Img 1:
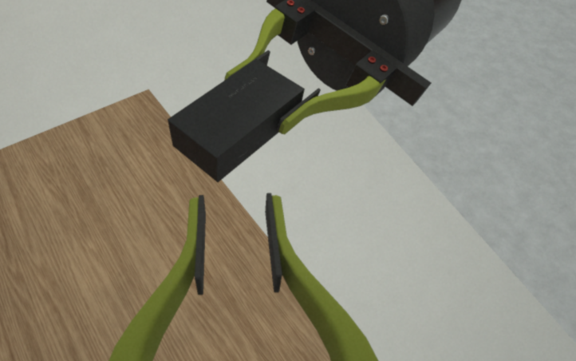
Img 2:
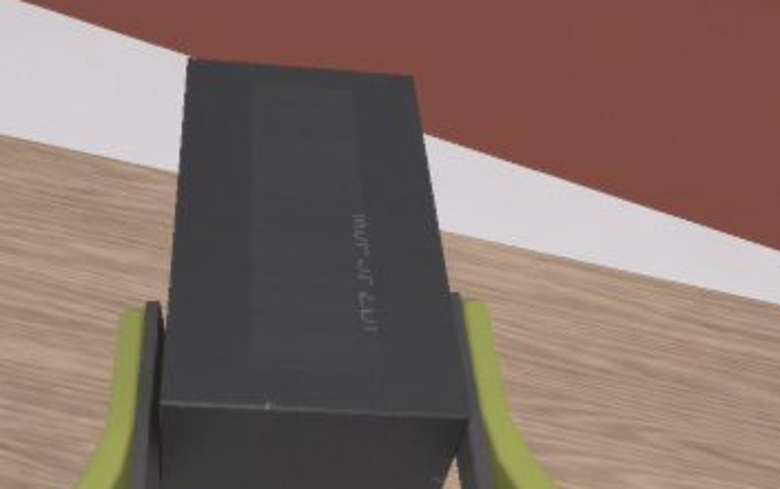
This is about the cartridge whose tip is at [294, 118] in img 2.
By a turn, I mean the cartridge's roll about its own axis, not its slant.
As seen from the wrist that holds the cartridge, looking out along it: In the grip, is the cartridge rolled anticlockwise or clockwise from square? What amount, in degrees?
clockwise, 7 degrees
